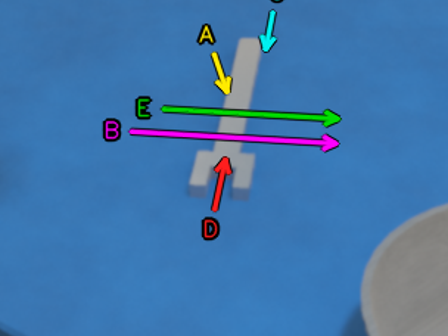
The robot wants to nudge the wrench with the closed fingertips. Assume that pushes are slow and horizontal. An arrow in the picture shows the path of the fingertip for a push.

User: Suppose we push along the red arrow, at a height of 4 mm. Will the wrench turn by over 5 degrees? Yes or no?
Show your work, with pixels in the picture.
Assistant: The push goes from (214, 209) to (225, 159).
In the picture, it goes mostly up.
The center of mass is at (235, 117).
The push's line passes through the center of mass.
Pushing up, through the center of mass, slides it with almost no turn.
Answer: No
